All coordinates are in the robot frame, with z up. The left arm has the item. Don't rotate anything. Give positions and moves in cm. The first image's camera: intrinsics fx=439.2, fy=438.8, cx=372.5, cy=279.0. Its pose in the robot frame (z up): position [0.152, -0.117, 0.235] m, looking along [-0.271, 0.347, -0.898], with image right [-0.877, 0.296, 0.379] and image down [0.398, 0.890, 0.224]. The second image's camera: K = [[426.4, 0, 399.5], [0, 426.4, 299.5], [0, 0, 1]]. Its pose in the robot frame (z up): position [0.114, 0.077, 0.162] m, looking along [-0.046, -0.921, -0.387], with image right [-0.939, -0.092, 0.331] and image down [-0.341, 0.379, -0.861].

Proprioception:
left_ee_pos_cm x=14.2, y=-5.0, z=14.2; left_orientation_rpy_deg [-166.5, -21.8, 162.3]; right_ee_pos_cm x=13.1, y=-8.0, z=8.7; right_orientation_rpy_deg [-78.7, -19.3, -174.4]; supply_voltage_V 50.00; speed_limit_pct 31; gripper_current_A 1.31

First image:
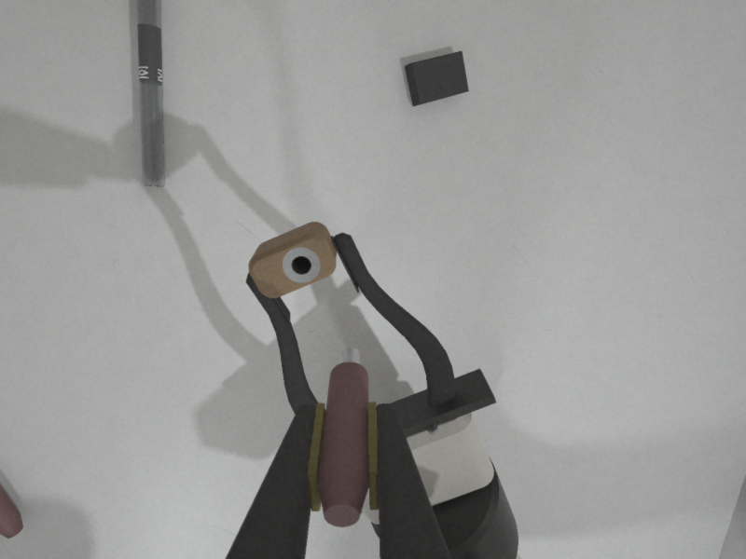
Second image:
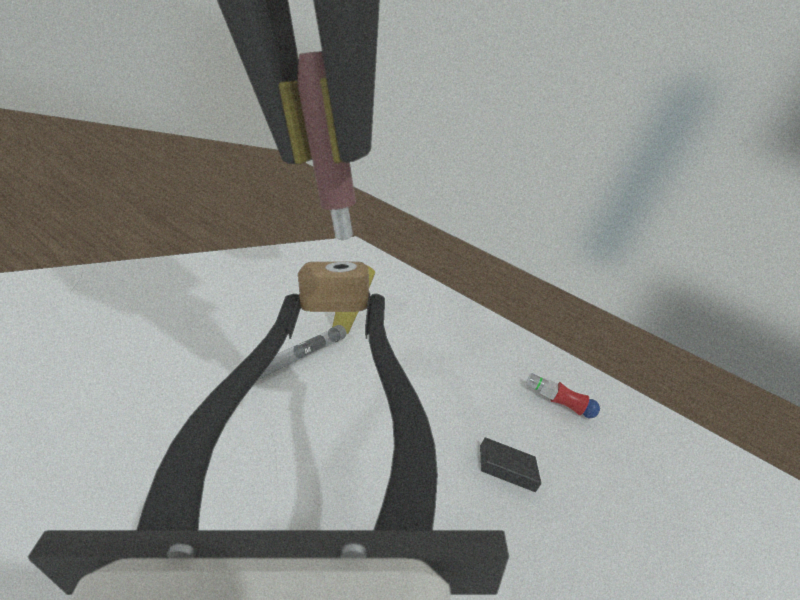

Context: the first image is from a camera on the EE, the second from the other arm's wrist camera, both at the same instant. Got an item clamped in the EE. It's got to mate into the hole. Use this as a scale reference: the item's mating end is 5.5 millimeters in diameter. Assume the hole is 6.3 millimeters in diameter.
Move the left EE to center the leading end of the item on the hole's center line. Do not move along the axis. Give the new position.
x=14.9, y=-7.5, z=14.0
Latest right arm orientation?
[-78.7, -19.3, -174.4]
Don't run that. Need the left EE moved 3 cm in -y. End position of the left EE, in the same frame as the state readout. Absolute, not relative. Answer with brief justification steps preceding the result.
Now at x=14.2, y=-5.0, z=14.2
Move by x=0.0, y=-3.0, z=0.0
x: 14.2 + 0.0 = 14.2
y: -5.0 - 3.0 = -8.0
z: 14.2 + 0.0 = 14.2
So: x=14.2, y=-8.0, z=14.2
